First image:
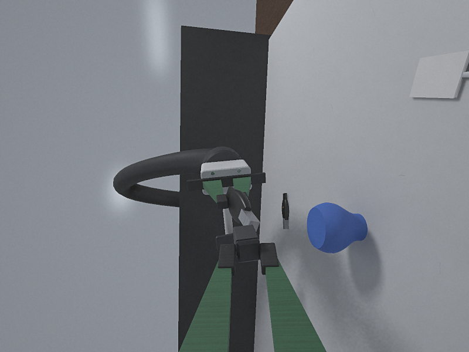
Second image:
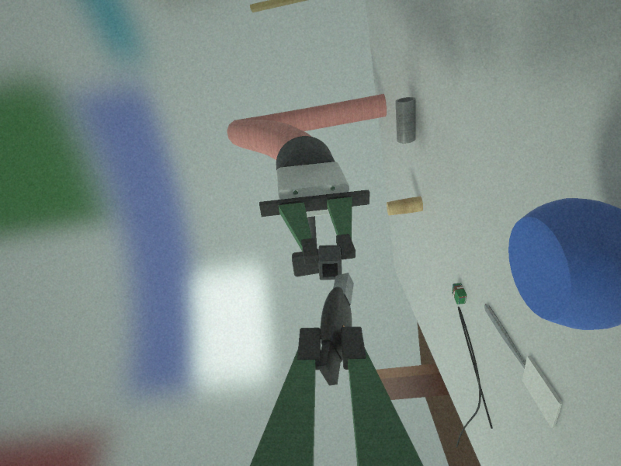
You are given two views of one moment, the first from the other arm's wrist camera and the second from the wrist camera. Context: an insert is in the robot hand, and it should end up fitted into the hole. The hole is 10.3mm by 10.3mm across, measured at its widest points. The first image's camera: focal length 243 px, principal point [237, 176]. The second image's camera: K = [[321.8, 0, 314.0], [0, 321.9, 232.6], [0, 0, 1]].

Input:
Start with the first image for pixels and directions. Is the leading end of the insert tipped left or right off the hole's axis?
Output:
Right

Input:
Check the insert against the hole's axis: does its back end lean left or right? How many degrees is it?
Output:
9 deg left

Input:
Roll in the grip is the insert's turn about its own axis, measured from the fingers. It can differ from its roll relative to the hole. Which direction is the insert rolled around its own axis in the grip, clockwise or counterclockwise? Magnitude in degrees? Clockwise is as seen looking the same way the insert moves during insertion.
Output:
22 deg counterclockwise

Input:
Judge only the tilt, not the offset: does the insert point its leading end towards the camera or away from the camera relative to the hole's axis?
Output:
Away

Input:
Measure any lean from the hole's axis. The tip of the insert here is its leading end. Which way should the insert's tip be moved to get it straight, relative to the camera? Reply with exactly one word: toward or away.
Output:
toward

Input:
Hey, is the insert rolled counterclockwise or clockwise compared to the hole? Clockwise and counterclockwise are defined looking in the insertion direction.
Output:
Counterclockwise

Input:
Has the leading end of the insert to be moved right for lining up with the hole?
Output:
No

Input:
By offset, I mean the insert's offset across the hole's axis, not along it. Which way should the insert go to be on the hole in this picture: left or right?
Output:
left
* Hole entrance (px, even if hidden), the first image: [243, 234]
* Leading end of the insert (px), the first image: [253, 226]
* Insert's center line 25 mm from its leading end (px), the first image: [243, 212]
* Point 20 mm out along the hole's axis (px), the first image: [240, 223]
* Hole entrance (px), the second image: [330, 270]
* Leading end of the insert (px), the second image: [344, 279]
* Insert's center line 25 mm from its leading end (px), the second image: [340, 305]
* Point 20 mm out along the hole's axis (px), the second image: [331, 287]
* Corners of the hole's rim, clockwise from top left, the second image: [322, 264], [337, 263], [338, 276], [323, 277]
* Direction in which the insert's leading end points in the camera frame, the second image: [0.19, -0.49, 0.85]
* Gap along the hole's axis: 9.1 mm
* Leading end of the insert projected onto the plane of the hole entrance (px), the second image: [344, 271]
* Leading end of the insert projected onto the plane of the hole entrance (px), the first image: [255, 231]
